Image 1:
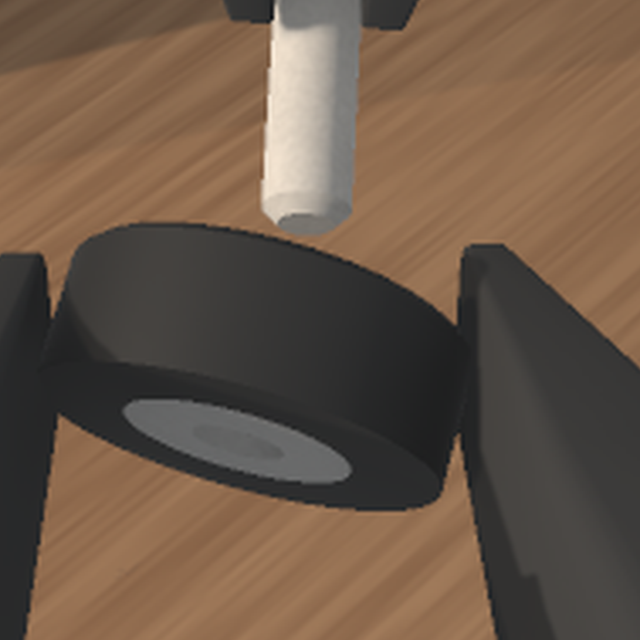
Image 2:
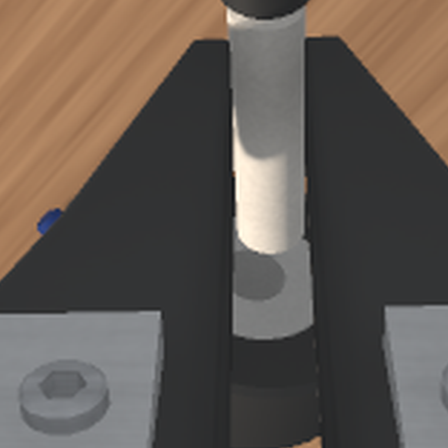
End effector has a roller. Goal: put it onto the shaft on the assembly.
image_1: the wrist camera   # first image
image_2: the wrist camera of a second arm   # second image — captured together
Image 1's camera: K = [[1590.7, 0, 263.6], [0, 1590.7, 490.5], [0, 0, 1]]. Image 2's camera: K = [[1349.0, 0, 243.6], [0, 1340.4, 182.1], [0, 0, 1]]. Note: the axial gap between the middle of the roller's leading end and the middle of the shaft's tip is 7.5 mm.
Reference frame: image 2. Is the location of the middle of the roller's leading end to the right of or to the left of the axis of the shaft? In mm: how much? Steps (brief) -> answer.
Leading end at (252, 274), shaft at (271, 236)
Gap along the axis ≈ 7.5 mm
Pushed straight on, it lands at (251, 232)
Its miss has a component of 19.7 px to the left
Scale that way ≈ 8.7 px/mm
Offset = 19.7 / 8.7 = 2.3 mm
Final answer: 2.3 mm left

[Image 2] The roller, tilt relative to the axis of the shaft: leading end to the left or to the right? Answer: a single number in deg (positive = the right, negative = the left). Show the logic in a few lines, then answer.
Leading end at (252, 274)
10 mm back along its center line: (238, 326)
If it were straight, that would be at (254, 327)
The difference has a component of 16.3 px to the left
At about 8.04 px/mm, that's 16.3 / 8.04 = 2.0 mm
Its rear end leans asin(2.0 / 10) = 12° that way, so its leading end points to the right
Final answer: 12
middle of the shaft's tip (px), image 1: (305, 224)
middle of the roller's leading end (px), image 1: (273, 311)
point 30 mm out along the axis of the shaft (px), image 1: (286, 575)
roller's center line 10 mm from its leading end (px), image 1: (242, 422)
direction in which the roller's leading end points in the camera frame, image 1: [0.26, -0.94, 0.22]
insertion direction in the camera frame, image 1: [0.06, -0.97, 0.22]
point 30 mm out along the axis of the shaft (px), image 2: (274, 391)
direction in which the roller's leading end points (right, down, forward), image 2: [0.17, -0.69, -0.70]
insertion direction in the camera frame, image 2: [-0.03, -0.70, -0.71]
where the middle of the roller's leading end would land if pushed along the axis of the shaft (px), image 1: (278, 226)
